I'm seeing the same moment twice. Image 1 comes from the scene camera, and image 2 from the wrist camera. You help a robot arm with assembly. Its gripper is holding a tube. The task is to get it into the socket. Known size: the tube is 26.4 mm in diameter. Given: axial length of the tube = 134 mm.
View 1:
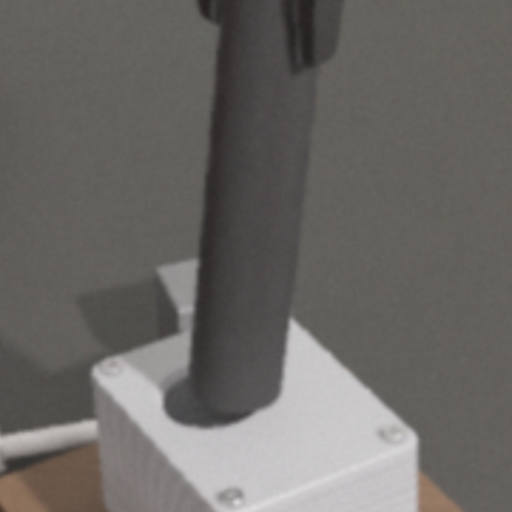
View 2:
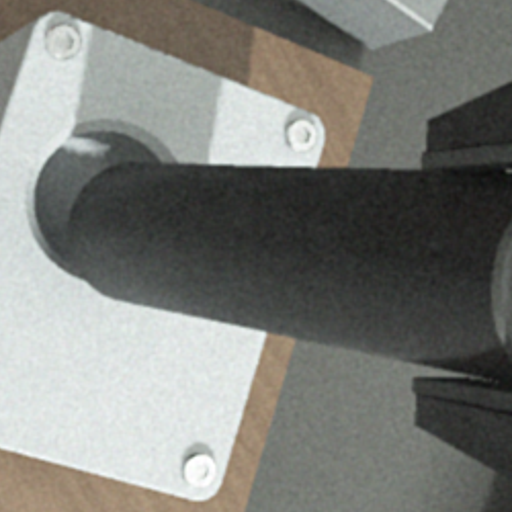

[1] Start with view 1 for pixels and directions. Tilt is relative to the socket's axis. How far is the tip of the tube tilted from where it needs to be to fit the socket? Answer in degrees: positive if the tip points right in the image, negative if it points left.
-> -7.6°
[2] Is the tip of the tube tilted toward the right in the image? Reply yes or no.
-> no
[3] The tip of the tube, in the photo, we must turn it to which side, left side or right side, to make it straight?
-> right
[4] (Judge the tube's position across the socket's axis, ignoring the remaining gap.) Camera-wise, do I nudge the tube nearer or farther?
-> farther
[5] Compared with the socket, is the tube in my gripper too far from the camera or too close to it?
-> It's too close to the camera.
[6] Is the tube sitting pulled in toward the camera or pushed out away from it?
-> Pulled in toward the camera, 1 mm.
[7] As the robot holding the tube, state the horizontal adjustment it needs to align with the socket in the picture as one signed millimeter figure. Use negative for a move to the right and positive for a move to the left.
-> +7 mm
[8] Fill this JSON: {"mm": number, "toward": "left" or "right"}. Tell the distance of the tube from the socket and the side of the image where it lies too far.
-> {"mm": 7, "toward": "right"}
